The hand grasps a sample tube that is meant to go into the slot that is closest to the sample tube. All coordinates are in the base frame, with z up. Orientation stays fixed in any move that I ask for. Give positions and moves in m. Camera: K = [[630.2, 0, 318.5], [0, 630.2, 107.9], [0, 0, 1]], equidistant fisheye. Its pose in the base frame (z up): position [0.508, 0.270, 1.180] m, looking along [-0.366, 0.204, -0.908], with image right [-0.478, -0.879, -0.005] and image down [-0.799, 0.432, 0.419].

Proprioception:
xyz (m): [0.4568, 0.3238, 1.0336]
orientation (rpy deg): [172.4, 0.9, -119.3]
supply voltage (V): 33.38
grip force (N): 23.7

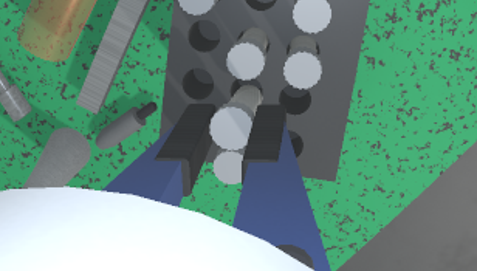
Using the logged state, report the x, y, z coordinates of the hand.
[0.4568, 0.3238, 1.0336]
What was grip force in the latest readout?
23.7 N
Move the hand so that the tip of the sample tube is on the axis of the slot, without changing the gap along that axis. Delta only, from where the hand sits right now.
[0.0006, 0.0014, 0.0001]
